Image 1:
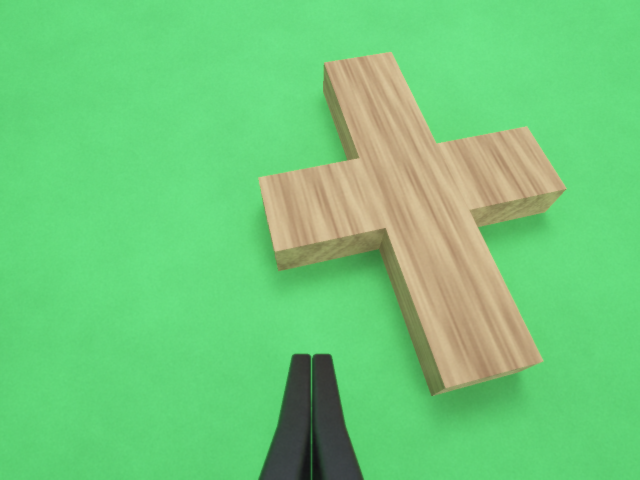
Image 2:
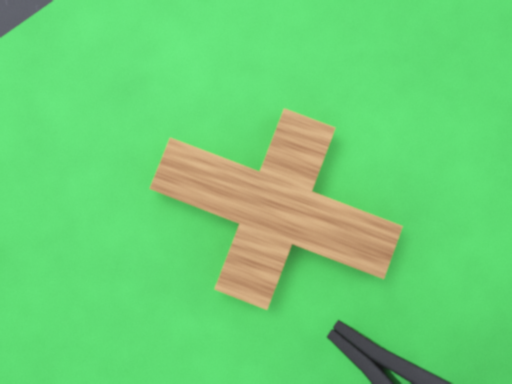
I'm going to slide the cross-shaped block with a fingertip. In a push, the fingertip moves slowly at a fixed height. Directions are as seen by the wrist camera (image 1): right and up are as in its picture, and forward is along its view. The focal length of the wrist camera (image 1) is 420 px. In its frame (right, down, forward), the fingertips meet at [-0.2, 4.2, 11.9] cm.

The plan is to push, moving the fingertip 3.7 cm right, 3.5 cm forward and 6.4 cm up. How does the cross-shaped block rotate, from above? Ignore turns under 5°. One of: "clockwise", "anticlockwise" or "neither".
neither

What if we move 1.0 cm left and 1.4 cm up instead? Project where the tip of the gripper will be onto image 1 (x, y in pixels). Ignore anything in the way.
[276, 341]
